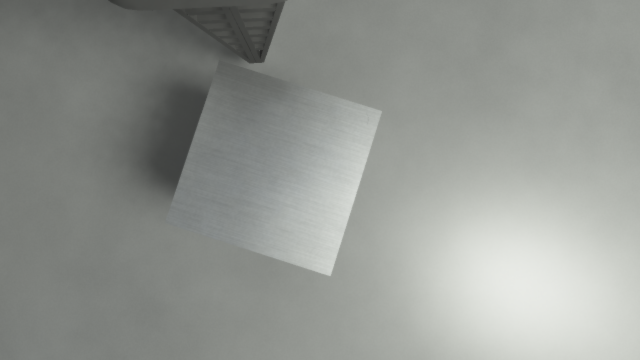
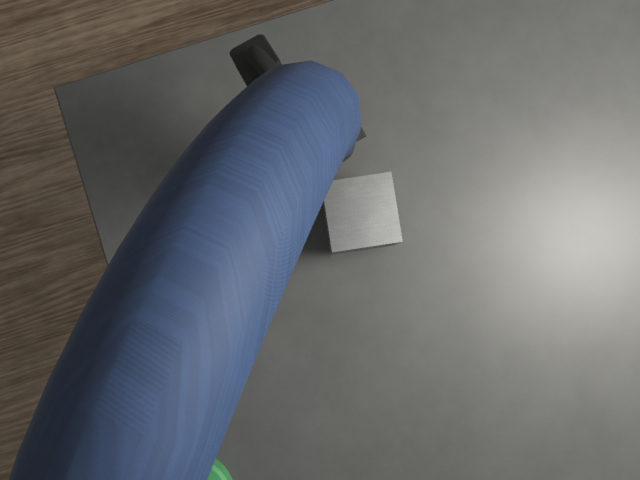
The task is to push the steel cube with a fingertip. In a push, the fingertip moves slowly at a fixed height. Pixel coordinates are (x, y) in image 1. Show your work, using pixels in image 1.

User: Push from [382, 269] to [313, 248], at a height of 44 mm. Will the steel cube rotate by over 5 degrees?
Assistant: Center of mass: [282, 172]
Looking along the push, its line passes 27 mm left of the center of mass.
Pushing on the left turns it clockwise.
Answer: Yes.
